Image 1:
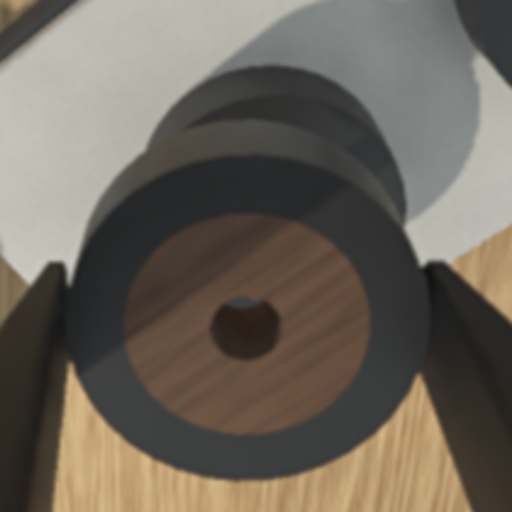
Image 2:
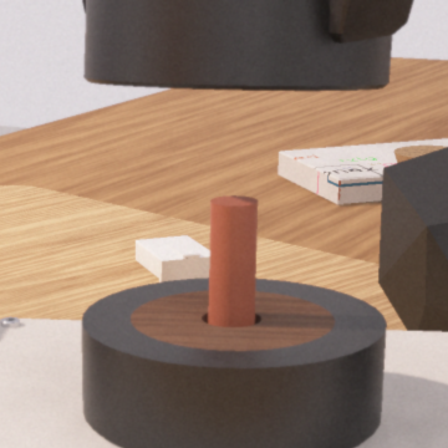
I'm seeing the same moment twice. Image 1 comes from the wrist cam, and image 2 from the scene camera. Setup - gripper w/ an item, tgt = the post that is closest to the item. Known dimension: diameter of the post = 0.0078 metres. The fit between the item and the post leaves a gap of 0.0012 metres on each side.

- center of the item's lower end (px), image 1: (242, 278)
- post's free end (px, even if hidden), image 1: (284, 275)
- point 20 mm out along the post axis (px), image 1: (298, 338)
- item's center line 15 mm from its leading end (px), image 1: (245, 321)
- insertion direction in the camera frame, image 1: [-0.02, -0.47, 0.88]
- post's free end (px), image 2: (234, 200)
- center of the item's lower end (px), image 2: (233, 84)
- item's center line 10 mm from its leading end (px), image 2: (236, 24)
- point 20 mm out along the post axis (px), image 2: (236, 79)
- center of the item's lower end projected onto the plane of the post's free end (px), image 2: (231, 184)
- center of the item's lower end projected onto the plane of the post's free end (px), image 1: (234, 227)
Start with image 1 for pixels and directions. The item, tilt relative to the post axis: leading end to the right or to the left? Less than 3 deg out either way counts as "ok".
ok
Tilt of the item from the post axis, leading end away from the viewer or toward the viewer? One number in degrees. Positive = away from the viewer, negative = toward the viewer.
6
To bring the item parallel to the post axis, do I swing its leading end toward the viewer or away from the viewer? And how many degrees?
toward, 6 deg
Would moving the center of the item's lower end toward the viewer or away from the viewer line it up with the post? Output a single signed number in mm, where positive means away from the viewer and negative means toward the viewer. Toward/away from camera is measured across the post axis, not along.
11.1
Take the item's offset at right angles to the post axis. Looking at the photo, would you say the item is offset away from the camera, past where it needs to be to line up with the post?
No
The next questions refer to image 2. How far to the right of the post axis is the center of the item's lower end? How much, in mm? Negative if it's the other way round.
-0.5
